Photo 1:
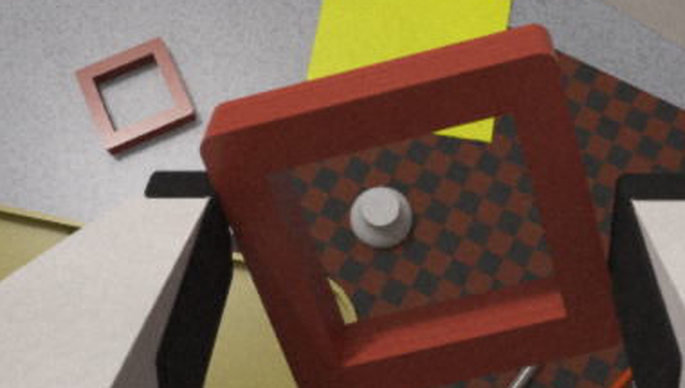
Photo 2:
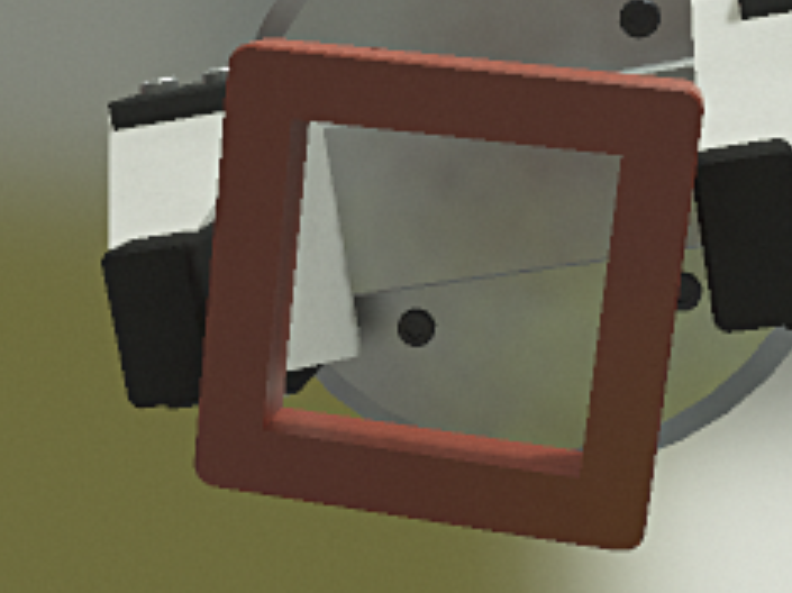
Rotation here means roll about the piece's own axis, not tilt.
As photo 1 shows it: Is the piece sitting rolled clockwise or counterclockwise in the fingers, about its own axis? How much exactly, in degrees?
16 degrees counterclockwise
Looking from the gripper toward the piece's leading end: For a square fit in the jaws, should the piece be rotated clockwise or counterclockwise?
Clockwise
